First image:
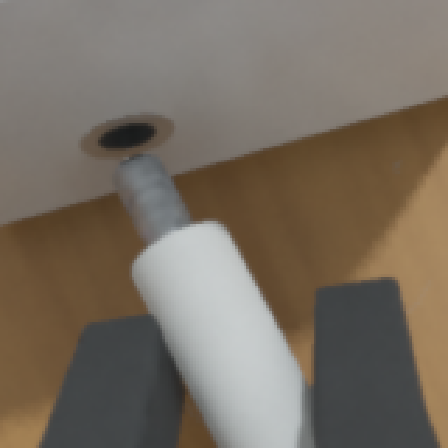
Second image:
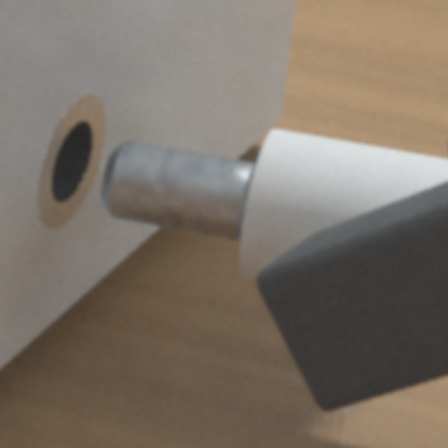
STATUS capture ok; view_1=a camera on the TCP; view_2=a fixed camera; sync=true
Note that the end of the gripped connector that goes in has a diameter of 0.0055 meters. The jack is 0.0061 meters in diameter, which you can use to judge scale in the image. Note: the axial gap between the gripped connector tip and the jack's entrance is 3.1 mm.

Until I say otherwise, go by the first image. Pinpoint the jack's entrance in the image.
(127,136)
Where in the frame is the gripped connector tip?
(133,164)
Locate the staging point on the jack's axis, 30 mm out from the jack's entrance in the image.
(193,408)
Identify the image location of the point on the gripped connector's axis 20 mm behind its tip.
(217,327)
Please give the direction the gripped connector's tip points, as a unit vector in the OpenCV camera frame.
[-0.46, -0.84, 0.30]
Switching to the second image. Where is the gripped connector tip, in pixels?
(108,177)
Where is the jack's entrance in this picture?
(71,161)
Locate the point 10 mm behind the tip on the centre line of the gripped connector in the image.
(245,202)
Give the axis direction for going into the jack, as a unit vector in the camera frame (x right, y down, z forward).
[-0.83, -0.36, 0.43]
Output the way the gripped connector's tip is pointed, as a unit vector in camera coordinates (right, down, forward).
[-0.93, -0.23, 0.28]
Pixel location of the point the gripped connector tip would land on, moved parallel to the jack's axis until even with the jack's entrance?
(70,164)
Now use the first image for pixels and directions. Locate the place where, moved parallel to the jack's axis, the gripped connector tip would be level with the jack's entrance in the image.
(126,137)
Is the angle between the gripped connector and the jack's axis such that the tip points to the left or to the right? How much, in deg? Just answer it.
12° left
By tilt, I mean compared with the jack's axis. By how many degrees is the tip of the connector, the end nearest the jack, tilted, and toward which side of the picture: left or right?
12° to the left
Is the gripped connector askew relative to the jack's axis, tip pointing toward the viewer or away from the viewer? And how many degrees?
2° away
